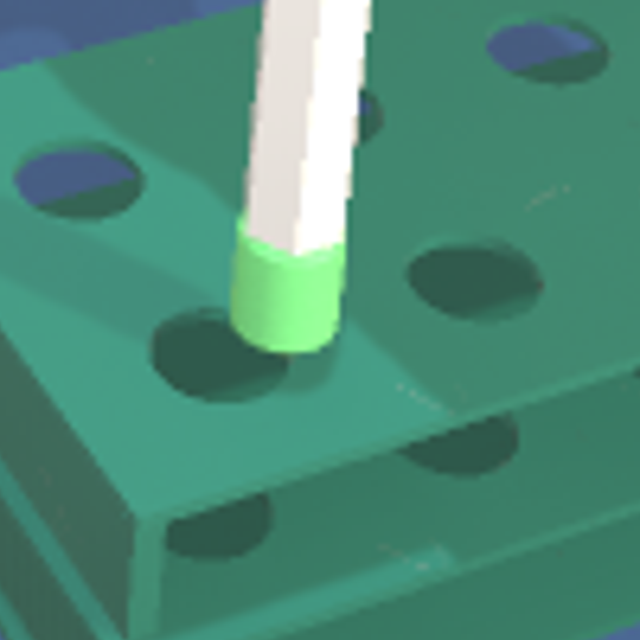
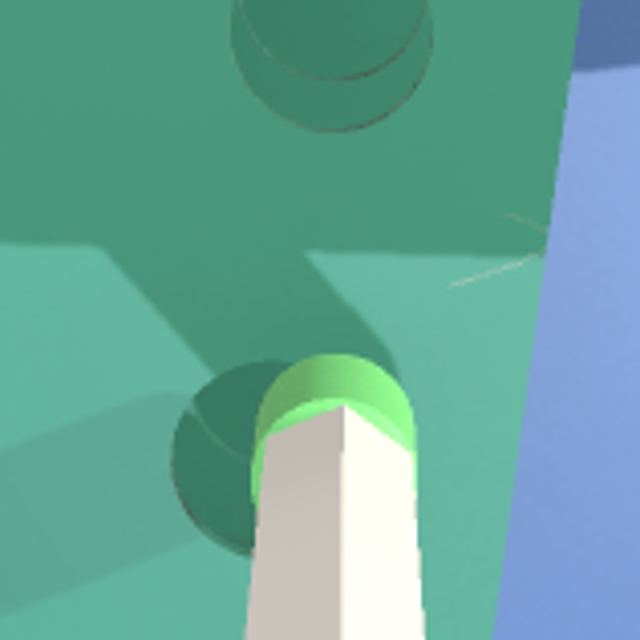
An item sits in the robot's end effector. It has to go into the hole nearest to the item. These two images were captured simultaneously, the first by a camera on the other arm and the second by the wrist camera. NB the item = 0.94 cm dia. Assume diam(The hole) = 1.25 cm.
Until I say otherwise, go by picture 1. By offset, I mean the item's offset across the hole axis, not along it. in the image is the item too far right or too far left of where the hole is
too far right
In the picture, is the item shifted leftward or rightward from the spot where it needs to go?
It's shifted rightward.
